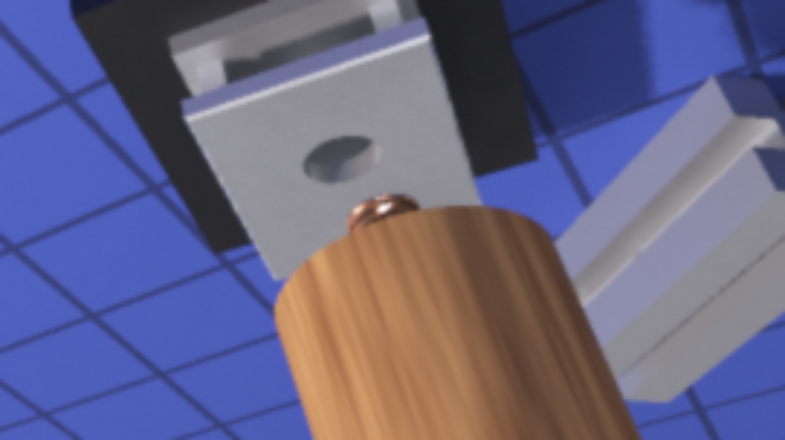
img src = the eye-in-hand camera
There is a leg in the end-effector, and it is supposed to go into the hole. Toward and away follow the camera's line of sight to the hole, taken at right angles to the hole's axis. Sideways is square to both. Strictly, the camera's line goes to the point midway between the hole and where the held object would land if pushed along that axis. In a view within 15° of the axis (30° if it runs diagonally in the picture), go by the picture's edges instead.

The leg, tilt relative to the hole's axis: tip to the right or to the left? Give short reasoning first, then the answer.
Tip at (382, 214)
20 mm back along its center line: (441, 368)
If it were straight, that would be at (430, 372)
The difference has a component of 11.8 px to the right
At about 10.77 px/mm, that's 11.8 / 10.77 = 1.1 mm
Its tail end leans asin(1.1 / 20) = 3° that way, so its tip points to the left
Answer: left

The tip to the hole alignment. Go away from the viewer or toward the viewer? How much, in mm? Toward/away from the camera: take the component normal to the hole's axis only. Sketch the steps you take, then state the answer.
Tip at (382, 214), hole at (341, 160)
Gap along the axis ≈ 14.3 mm
Pushed straight in, it lands at (352, 117)
Its miss has a component of 37.9 px toward the viewer
Scale that way ≈ 5.14 px/mm
Offset = 37.9 / 5.14 = 7.4 mm
Answer: 7.4 mm away

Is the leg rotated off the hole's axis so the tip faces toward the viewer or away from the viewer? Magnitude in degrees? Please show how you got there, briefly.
If it were straight, the leg would be seen about 56° from end-on
It's seen about 55° from end-on
Its tail end leans 56 - 55 = 1° toward the viewer, so its tip points away from the viewer
Answer: 1° away

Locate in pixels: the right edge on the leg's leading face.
(418, 203)

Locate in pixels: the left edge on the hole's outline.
(303, 170)

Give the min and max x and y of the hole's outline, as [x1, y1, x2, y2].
[303, 135, 380, 183]

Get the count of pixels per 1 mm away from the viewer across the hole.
5.0

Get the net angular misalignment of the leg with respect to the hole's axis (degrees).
3
